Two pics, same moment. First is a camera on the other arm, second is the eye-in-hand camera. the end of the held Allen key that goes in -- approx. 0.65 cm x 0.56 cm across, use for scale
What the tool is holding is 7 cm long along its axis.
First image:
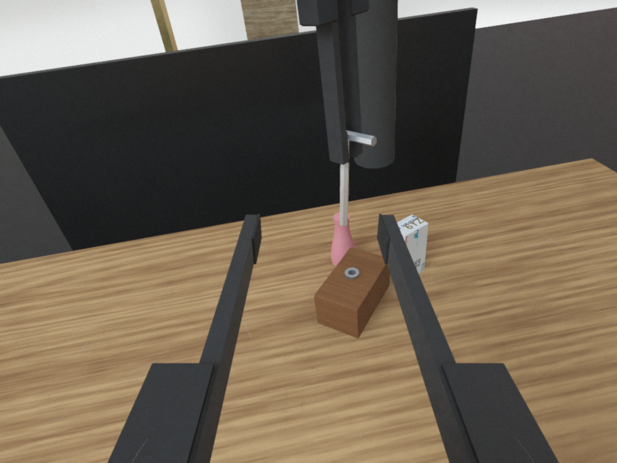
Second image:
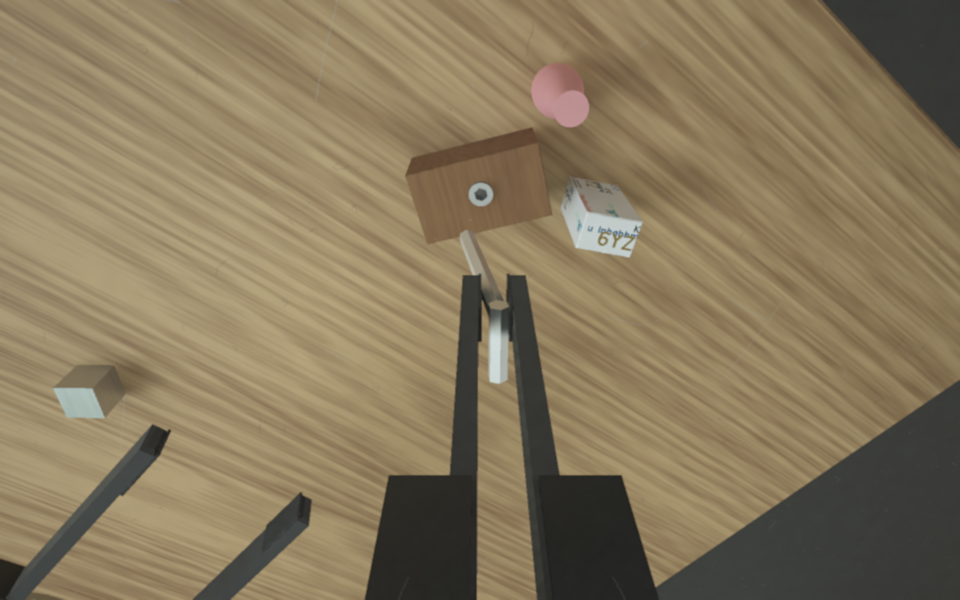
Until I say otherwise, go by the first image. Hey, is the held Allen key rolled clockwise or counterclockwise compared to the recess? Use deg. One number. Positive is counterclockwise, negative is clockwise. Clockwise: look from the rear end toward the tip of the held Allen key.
-14
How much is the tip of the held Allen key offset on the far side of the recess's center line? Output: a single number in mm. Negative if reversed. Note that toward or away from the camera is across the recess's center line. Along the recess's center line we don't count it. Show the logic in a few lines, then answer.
The first image: tip at (343, 224), recess at (352, 272)
The second image: tip at (466, 236), recess at (480, 194)
Let g be the gap along the axis, d the offset away from the first image's camera, and s the offset to the right in the first image
s ≈ -4.3 mm
In the first image it looks 35.6 mm out along the axis: 0.74 g + 0.67 d + 0.01 s = 35.6
In the second image it looks 16.8 mm out along the axis: 0.33 g - 0.62 d + 0.72 s = 16.8
Solving: g = 52.1 mm, d = -4.4 mm
So: -4.4
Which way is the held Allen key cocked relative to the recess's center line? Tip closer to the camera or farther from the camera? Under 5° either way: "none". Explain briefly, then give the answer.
Tip at (343, 224)
30 mm back along its center line: (344, 187)
If it were straight, that would be at (341, 189)
The difference has a component of 3.2 px farther from the camera
At about 0.72 px/mm, that's 3.2 / 0.72 = 4.4 mm
Its rear end leans asin(4.4 / 30) = 8° that way, so its tip points closer to the camera
So: closer
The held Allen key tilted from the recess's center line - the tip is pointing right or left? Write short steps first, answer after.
Tip at (343, 224)
30 mm back along its center line: (344, 187)
If it were straight, that would be at (341, 189)
The difference has a component of 3.2 px right
At about 1.42 px/mm, that's 3.2 / 1.42 = 2.3 mm
Its rear end leans asin(2.3 / 30) = 4° that way, so its tip points left
So: left
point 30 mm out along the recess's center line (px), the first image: (350, 244)
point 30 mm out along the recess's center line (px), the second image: (481, 216)
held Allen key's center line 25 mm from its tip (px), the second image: (476, 260)
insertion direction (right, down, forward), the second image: [-0.01, -0.50, 0.87]
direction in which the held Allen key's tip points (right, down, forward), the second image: [-0.17, -0.45, 0.88]
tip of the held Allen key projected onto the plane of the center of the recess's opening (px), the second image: (468, 194)
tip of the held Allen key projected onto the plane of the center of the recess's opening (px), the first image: (346, 276)
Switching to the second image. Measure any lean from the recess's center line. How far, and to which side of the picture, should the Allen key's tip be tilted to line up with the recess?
9° to the right
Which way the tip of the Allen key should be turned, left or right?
It should be turned to the right.
